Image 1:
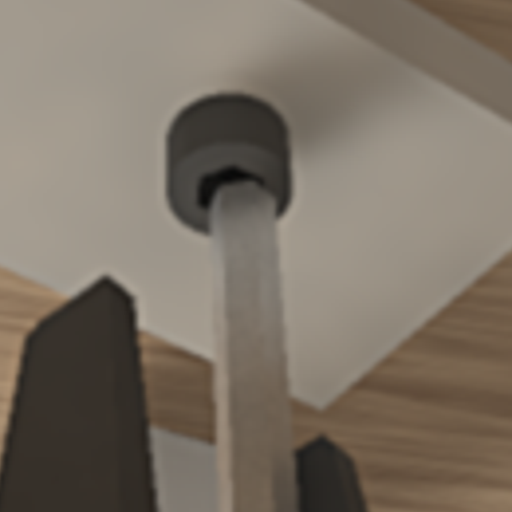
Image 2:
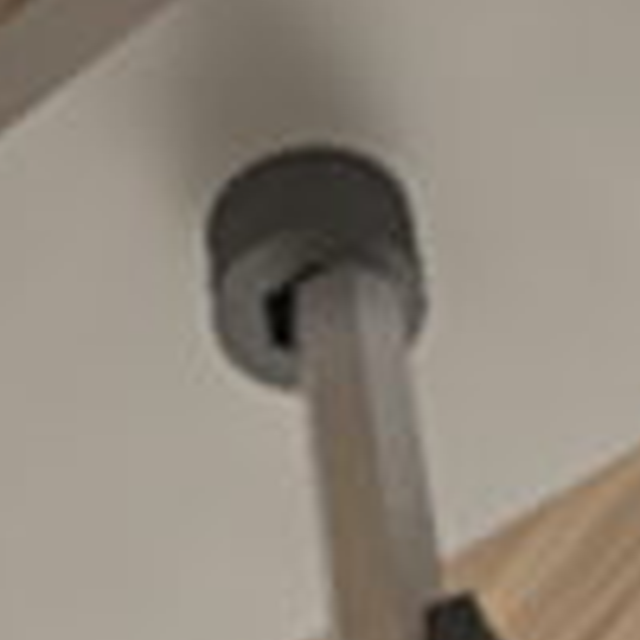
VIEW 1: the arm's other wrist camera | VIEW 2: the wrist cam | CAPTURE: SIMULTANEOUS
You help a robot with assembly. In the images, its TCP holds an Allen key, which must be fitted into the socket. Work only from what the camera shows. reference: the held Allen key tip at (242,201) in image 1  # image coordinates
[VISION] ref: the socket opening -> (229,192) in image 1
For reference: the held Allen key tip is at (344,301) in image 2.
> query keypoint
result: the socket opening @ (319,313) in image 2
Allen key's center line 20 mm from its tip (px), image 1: (250,361)
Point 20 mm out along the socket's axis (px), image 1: (236,351)
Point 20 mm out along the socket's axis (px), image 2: (351,571)
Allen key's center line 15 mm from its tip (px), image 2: (369,490)
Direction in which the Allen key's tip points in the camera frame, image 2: [-0.02, -0.74, 0.68]
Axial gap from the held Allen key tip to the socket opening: 0.2 mm
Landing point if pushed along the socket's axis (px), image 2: (344,300)
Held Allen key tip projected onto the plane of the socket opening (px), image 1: (242,200)
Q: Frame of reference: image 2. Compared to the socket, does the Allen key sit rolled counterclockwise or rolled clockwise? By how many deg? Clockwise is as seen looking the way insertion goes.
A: 13.3 degrees clockwise
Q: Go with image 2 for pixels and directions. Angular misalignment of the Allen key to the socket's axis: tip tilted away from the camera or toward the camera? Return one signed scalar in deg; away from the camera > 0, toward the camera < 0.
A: 0.0
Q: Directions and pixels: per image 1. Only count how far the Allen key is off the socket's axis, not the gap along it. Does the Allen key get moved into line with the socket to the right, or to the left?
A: left
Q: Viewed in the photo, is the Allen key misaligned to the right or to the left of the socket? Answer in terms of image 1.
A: Right
